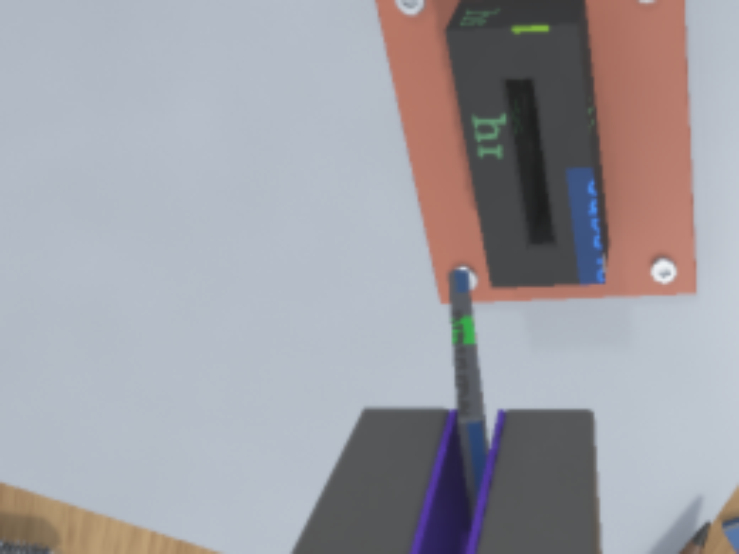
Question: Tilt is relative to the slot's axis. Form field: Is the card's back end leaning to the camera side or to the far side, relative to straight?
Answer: The back end leans 9.8° to the camera side.
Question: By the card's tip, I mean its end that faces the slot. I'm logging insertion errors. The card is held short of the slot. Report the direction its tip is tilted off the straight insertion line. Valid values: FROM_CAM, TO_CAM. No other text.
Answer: FROM_CAM
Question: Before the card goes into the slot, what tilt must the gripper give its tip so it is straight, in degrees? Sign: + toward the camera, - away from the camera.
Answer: +9.8°
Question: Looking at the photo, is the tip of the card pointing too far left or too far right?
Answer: It's pointing too far left.
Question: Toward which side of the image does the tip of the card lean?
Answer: Left
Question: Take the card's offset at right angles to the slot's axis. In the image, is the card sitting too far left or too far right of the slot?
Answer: Left
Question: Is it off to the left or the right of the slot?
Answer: left
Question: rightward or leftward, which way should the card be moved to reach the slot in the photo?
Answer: rightward
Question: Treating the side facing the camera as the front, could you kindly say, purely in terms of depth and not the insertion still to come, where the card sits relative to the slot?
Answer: In front of it
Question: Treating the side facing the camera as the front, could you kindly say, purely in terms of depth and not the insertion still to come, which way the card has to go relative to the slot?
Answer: Toward the back
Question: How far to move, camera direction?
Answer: 1.5 mm away from the camera.
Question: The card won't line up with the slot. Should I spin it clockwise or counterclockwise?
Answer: Spin it 3.1° counterclockwise.
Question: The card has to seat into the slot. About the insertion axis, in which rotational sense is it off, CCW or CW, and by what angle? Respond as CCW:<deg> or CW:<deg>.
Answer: CW:3.1
